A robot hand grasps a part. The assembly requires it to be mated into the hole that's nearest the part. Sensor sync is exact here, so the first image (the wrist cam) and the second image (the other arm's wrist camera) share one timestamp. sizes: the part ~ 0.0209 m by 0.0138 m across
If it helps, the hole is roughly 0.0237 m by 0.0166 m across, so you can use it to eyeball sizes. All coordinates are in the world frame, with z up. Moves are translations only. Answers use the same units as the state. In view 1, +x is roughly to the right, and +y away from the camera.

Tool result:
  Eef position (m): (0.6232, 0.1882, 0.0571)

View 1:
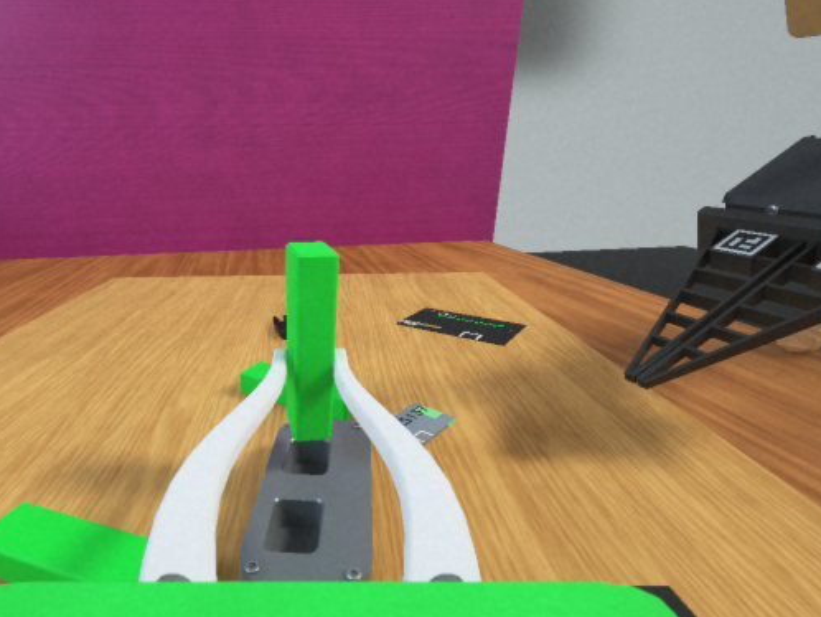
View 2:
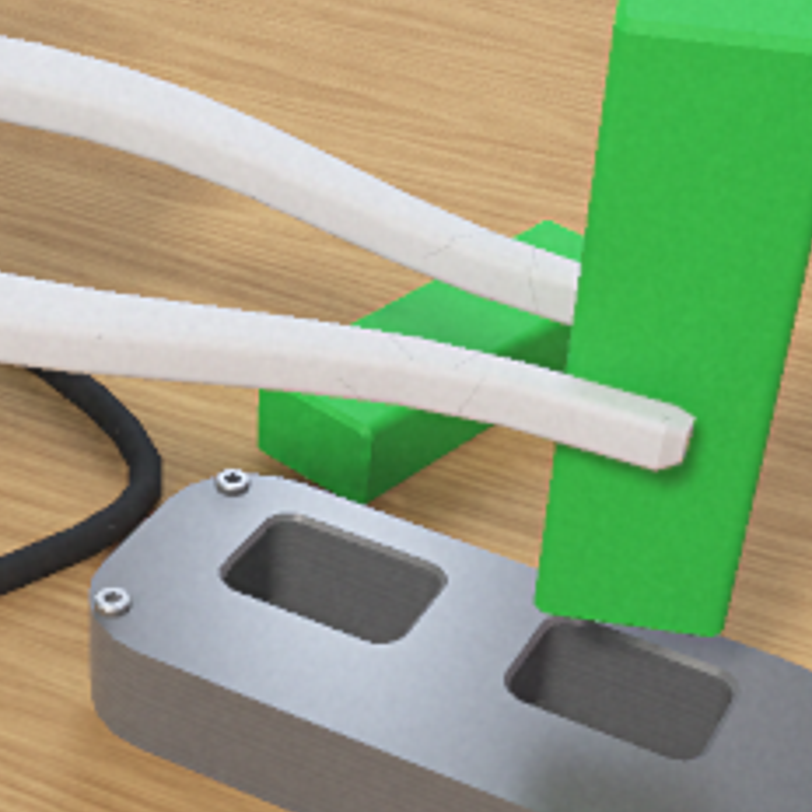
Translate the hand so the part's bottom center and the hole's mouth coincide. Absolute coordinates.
(0.6227, 0.1895, 0.0434)
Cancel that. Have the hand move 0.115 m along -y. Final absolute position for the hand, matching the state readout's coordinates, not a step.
(0.6232, 0.0732, 0.0571)
